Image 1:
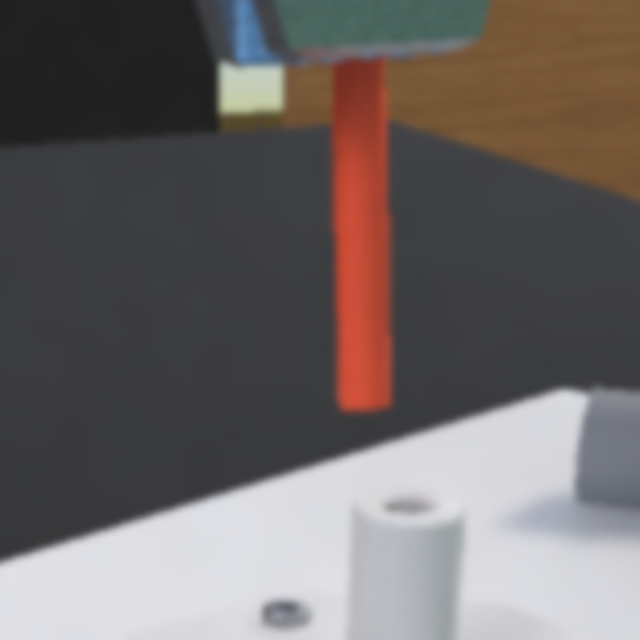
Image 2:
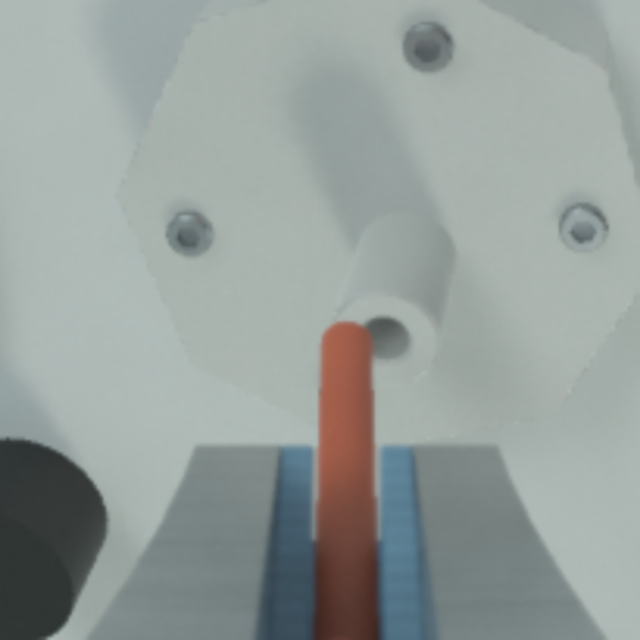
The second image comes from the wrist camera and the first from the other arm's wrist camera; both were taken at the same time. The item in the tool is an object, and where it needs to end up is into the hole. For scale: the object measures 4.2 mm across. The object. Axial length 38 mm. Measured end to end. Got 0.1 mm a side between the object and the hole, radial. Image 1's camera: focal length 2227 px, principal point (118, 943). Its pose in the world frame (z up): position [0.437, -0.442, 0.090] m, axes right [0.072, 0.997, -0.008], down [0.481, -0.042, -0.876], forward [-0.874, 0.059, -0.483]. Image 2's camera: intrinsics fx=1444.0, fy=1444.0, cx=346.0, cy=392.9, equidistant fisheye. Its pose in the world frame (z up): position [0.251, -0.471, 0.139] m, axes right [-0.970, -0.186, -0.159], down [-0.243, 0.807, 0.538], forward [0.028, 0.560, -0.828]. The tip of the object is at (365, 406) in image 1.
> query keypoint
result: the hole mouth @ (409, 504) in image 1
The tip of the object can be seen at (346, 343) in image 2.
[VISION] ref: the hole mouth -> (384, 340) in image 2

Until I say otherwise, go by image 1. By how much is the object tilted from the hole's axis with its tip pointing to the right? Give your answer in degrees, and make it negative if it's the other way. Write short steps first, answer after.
Tip at (365, 406)
20 mm back along its center line: (360, 152)
If it were straight, that would be at (376, 155)
The difference has a component of 17.4 px to the left
At about 12.61 px/mm, that's 17.4 / 12.61 = 1.4 mm
Its tail end leans asin(1.4 / 20) = 4° that way, so its tip points to the right
Answer: 4

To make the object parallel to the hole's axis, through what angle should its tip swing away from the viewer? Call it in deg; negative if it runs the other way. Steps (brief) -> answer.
If it were straight, the object would be seen about 75° from end-on
It's seen about 83° from end-on
Its tail end leans 83 - 75 = 8° away from the viewer, so its tip points toward the viewer
Answer: 8

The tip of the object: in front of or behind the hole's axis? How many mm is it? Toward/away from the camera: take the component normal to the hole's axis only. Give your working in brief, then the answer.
Image 1: tip at (365, 406), hole at (409, 504)
Image 2: tip at (346, 343), hole at (384, 340)
Let g be the gap along the axis, d the offset away from image 1's camera, and s the offset to the right in image 1
s ≈ -4.1 mm
In image 1 it looks 8.0 mm out along the axis: 0.95 g + 0.3 d = 8.0
In image 2 it looks -3.0 mm across the axis (right is positive): 0.99 d - 0.17 s = -3.0
Solving: g = 9.6 mm, d = -3.7 mm
Answer: in front, 3.7 mm
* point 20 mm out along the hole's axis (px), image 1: (422, 269)
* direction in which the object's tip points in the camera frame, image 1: [0.06, 0.94, 0.34]
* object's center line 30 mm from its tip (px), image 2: (346, 579)
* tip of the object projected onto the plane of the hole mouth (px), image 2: (363, 287)
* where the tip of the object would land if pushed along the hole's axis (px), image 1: (360, 516)

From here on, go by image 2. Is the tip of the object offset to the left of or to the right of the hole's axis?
left
